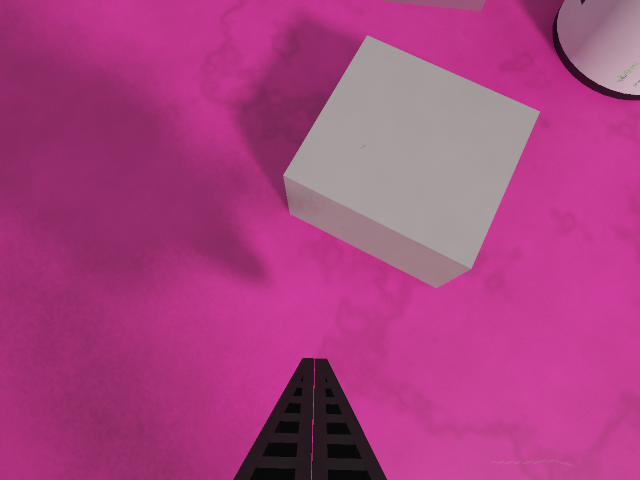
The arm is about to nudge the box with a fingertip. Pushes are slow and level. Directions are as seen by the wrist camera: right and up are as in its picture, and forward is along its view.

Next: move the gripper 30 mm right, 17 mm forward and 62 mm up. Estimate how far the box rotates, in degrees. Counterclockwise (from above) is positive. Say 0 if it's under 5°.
0
